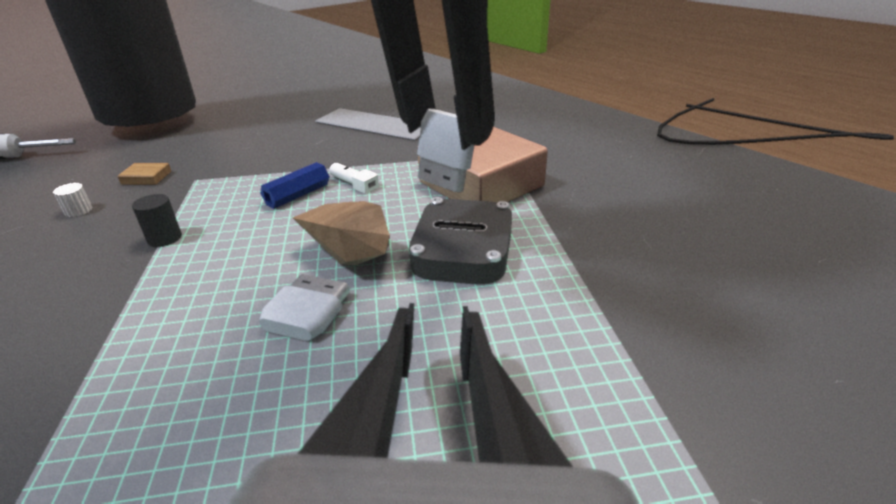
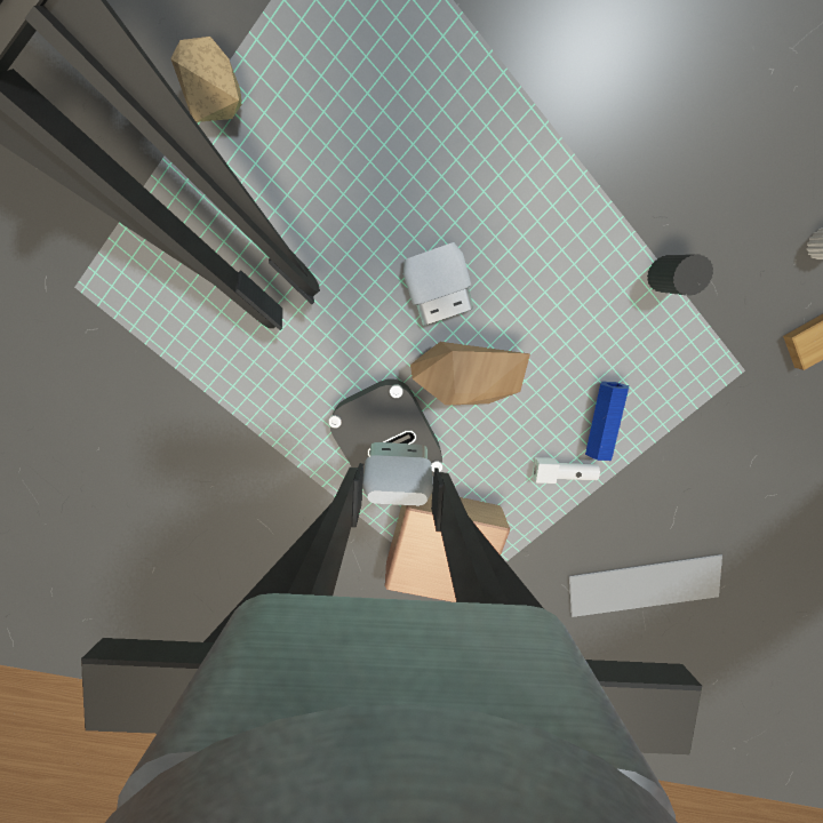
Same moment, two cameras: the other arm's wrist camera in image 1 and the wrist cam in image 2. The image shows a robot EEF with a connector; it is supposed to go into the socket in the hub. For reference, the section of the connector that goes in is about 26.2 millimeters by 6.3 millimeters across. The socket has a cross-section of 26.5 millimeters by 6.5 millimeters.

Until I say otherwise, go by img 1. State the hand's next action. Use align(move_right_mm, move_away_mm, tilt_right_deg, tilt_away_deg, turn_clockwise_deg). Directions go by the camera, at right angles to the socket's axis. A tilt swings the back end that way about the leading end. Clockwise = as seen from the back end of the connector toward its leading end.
align(9.0, 4.9, -10, -12, -31)
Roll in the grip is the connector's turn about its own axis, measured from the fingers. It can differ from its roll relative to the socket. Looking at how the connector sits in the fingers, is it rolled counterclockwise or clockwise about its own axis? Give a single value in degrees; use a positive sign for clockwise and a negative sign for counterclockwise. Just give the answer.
0.1
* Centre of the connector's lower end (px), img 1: x=439, y=184
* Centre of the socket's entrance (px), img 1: x=459, y=225
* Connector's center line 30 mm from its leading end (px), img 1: x=449, y=118
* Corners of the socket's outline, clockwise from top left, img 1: x=435, y=220, x=486, y=224, x=485, y=231, x=432, y=227
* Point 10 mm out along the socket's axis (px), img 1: x=459, y=208
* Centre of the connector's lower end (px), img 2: x=398, y=448
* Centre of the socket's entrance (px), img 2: x=391, y=445
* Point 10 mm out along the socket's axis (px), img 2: x=391, y=452
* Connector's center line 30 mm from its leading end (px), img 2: x=397, y=495
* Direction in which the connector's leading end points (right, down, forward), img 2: [0.00, -0.59, 0.81]
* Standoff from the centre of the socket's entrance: 25.8 mm
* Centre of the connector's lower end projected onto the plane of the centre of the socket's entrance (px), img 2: x=399, y=428
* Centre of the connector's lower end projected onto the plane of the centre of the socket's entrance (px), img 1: x=441, y=231
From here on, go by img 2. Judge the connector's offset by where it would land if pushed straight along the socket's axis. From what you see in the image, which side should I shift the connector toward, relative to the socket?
The left
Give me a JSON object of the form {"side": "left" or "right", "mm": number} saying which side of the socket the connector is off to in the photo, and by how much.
{"side": "right", "mm": 3.6}
